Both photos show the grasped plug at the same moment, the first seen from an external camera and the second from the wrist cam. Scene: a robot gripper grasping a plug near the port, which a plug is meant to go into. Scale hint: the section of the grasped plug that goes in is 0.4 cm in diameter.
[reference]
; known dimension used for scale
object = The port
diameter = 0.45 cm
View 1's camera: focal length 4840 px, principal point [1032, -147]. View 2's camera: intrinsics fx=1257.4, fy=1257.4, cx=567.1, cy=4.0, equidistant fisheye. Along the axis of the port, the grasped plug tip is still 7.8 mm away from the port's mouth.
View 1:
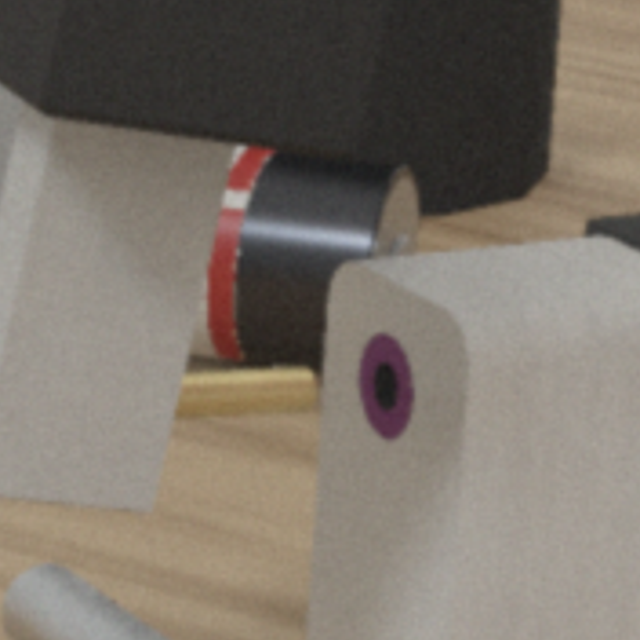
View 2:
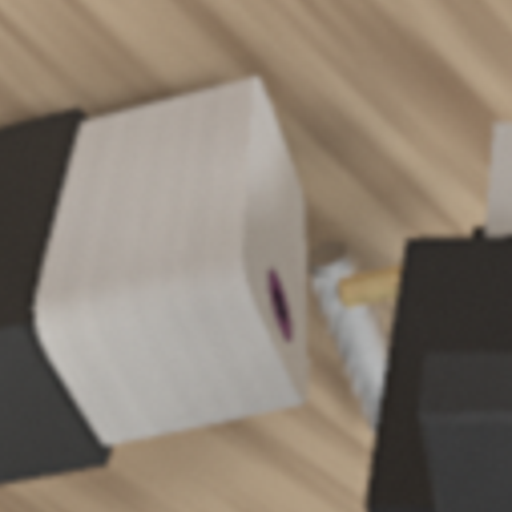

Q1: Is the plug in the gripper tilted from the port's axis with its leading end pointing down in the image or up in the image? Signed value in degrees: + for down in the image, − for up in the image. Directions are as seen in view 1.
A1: 3
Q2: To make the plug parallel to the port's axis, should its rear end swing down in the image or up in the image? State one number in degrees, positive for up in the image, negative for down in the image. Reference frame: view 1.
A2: -3
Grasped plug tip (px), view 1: [309, 389]
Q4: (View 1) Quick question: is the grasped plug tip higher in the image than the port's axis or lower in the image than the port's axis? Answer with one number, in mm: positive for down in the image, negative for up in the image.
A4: -0.5
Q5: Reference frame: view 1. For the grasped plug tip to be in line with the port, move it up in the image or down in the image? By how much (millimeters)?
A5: Down, 0.5 mm
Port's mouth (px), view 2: [280, 305]
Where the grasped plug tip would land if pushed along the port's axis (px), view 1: [386, 380]
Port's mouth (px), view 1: [386, 386]
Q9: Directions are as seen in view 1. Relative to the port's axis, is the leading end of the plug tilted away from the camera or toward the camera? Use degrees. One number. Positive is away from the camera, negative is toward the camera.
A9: 1
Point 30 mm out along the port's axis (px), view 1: [81, 423]
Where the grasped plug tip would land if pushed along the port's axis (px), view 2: [279, 308]
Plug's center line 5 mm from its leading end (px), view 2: [378, 285]
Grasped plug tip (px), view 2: [339, 293]
